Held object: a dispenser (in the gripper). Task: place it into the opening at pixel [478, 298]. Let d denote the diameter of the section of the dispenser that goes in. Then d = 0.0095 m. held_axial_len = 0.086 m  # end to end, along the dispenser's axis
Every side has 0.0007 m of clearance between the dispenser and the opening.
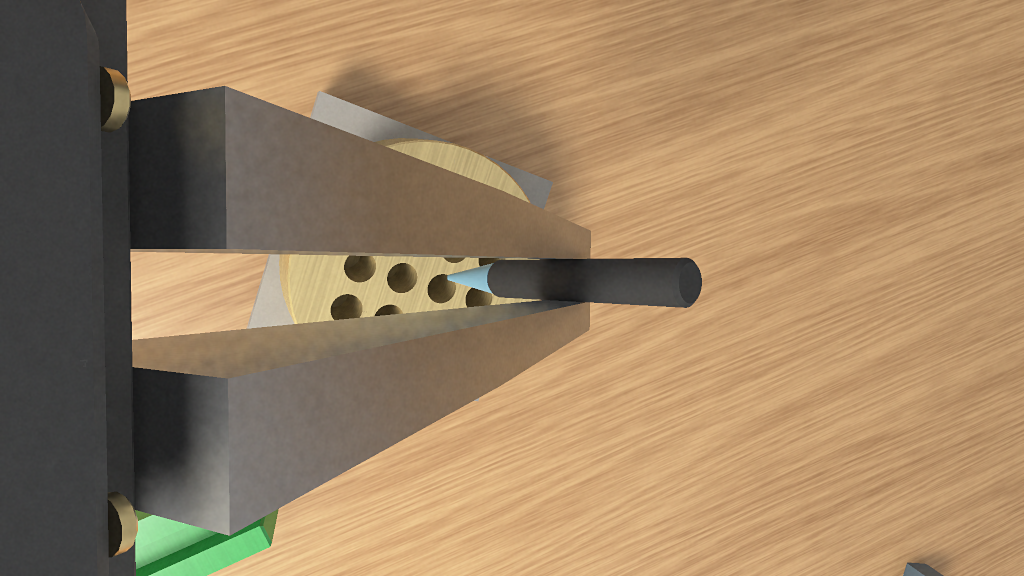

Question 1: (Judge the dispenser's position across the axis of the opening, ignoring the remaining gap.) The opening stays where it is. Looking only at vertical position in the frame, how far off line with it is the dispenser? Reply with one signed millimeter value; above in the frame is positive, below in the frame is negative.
+17 mm
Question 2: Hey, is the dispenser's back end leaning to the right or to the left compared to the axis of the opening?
Right
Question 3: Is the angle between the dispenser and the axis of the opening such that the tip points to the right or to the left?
Left
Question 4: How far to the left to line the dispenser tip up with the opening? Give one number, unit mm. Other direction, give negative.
-22
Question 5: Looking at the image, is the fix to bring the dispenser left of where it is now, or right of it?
The fix is to bring it right.
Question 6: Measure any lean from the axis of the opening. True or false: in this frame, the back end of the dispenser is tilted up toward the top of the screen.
True
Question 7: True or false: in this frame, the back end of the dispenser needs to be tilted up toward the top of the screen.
False
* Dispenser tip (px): [449, 277]
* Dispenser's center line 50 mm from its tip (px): [566, 280]
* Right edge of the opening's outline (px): [492, 297]
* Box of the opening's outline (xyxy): [465, 284, 492, 312]
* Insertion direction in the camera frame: [-0.42, -0.23, 0.88]
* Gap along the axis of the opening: 29 mm
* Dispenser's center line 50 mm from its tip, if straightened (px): [519, 321]
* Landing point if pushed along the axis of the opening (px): [421, 259]
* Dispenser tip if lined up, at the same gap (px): [512, 320]
